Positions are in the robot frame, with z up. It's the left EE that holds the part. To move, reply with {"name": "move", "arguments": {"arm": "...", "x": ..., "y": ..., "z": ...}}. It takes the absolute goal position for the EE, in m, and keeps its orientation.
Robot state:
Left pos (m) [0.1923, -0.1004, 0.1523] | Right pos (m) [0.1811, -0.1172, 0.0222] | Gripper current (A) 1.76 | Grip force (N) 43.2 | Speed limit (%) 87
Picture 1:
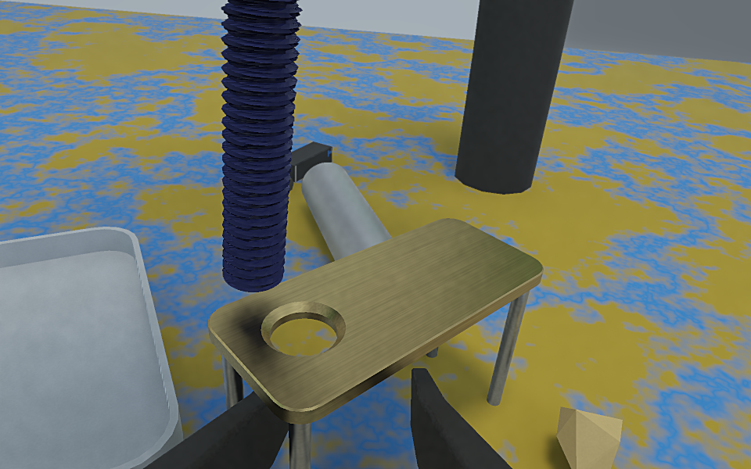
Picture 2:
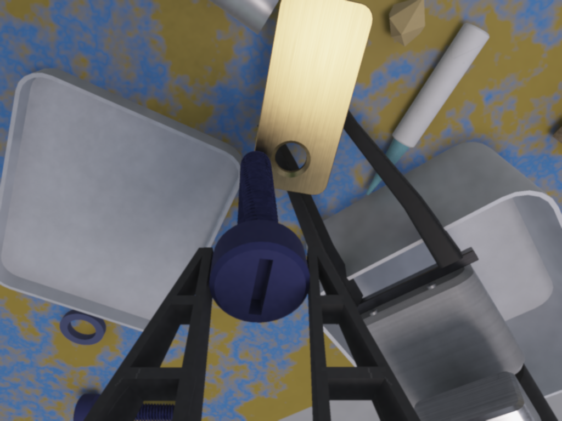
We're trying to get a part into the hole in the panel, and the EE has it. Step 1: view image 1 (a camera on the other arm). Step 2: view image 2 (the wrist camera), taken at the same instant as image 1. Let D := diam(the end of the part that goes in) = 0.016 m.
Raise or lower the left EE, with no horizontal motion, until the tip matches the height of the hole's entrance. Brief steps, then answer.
Now at [0.1923, -0.1004, 0.1523]
Move by [0.0000, 0.0000, -0.0071]
x: 0.1923 + 0.0000 = 0.1923
y: -0.1004 + 0.0000 = -0.1004
z: 0.1523 - 0.0071 = 0.1452
Answer: {"name": "move", "arguments": {"arm": "left", "x": 0.1923, "y": -0.1004, "z": 0.1452}}

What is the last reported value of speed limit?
87%
